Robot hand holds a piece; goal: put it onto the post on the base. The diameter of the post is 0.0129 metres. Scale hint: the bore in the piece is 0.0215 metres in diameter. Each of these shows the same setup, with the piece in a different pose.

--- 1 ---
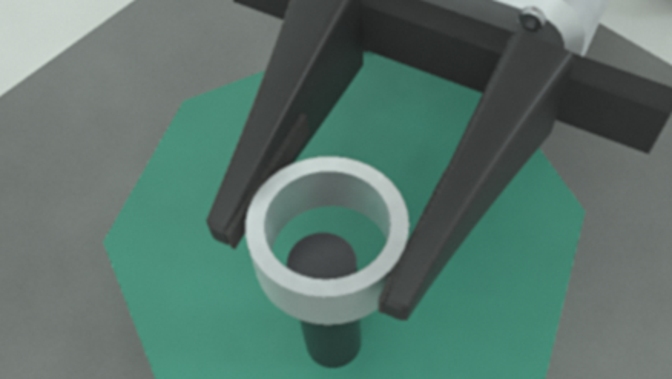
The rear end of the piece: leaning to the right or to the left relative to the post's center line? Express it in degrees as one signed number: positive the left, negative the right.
-1

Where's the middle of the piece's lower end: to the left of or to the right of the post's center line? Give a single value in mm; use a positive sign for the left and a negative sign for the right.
-1.8

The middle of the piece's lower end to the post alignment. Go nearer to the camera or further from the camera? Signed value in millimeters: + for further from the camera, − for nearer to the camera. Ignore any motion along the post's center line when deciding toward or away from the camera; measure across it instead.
-0.6

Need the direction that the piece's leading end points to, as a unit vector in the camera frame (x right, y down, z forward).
[-0.02, 0.48, 0.88]

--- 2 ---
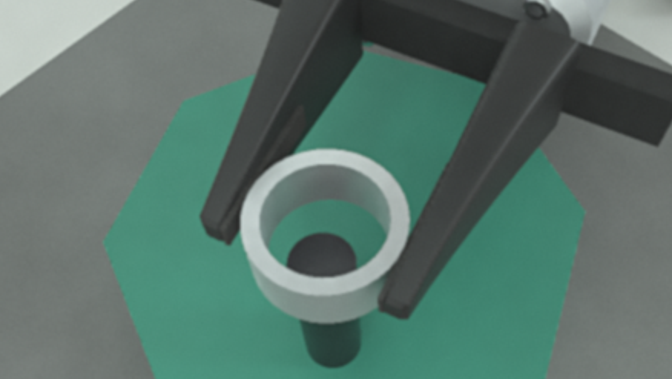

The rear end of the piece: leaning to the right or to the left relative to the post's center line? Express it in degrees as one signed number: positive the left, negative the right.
0

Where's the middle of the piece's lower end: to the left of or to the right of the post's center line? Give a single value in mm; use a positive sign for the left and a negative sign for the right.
-1.6

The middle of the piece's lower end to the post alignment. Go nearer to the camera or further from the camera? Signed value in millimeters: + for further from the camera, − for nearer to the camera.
0.8

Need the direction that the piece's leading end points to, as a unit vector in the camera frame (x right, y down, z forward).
[-0.02, 0.46, 0.89]

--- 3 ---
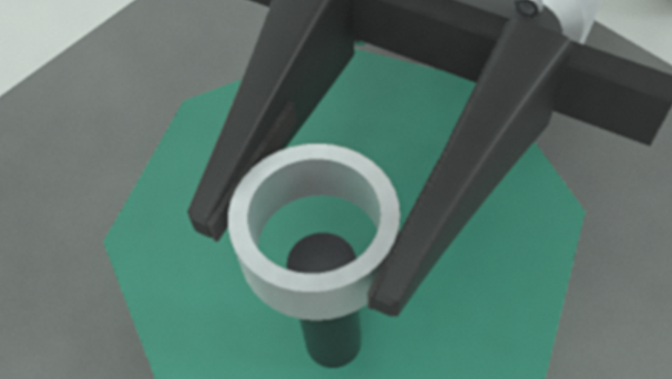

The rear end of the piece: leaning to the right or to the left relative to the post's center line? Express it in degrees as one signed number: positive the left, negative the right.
0

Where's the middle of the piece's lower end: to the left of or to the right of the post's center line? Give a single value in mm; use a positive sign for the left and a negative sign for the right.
0.0

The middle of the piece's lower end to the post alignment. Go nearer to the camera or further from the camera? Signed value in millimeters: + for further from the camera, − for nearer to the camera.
0.7

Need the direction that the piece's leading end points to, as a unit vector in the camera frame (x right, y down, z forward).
[-0.01, 0.46, 0.89]

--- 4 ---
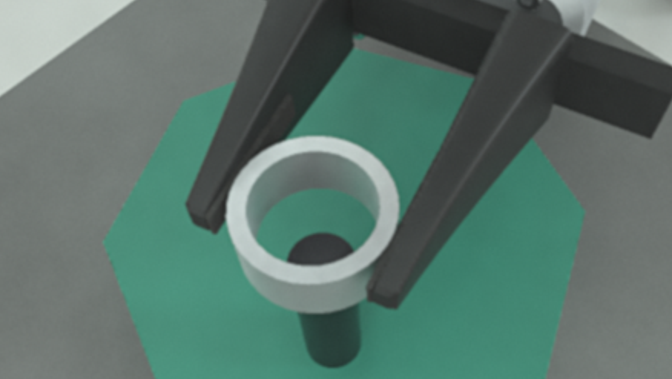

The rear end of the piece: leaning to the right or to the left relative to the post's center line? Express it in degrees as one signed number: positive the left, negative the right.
0

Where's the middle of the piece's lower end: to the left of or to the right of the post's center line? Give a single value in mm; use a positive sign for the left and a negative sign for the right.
0.0

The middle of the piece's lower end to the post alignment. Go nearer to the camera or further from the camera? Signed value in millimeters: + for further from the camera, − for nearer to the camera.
0.0

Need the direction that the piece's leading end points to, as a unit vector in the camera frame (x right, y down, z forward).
[-0.01, 0.46, 0.89]

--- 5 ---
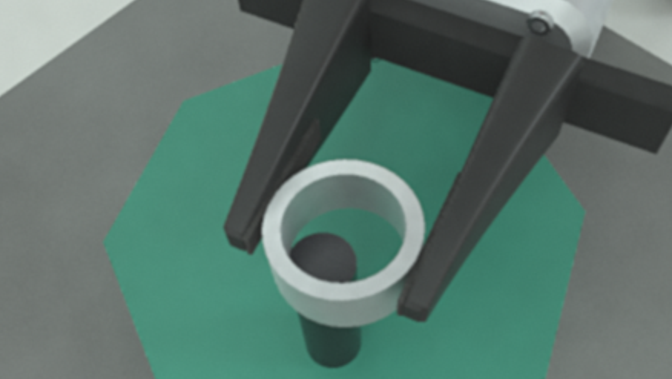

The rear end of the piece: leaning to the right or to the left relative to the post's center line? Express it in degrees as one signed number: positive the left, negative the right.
1

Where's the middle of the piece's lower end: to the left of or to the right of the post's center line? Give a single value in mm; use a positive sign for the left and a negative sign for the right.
-4.8

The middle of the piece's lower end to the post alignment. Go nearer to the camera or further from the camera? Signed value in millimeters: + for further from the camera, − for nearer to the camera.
-0.1

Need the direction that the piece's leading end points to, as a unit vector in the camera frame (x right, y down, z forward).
[0.01, 0.46, 0.89]

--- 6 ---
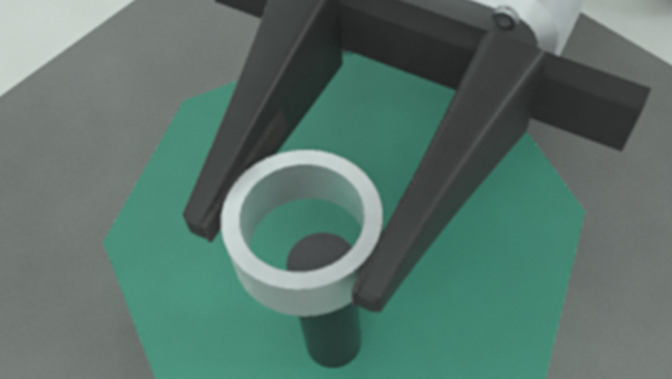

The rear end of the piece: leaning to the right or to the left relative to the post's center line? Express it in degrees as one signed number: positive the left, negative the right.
0

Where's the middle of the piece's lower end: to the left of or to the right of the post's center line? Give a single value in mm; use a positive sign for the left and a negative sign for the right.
2.0

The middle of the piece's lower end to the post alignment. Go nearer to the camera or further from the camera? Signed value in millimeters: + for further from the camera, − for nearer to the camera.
-3.3

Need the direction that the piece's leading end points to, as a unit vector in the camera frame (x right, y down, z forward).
[-0.01, 0.46, 0.89]

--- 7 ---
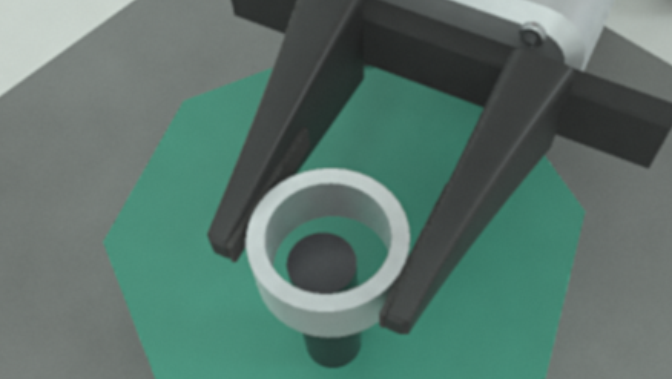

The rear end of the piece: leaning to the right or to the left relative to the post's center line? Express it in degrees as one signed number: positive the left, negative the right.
0

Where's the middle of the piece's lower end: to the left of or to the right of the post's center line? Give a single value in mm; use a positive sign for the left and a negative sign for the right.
-1.8

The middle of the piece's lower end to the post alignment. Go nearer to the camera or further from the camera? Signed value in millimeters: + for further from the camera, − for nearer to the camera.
1.4

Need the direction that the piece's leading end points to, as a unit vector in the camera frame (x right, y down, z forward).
[-0.01, 0.46, 0.89]

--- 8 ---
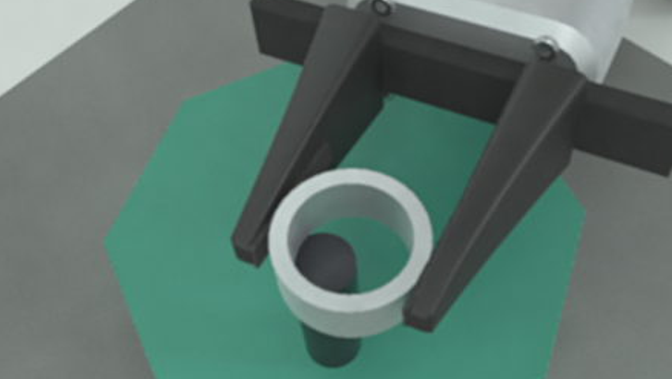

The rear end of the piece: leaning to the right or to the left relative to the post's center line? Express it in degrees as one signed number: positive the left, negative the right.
0

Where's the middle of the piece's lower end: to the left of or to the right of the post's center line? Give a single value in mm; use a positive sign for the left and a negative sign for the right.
-5.6

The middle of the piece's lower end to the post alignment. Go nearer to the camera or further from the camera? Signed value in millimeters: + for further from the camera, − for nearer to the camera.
2.0

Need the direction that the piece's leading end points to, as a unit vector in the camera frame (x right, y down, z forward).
[-0.01, 0.46, 0.89]
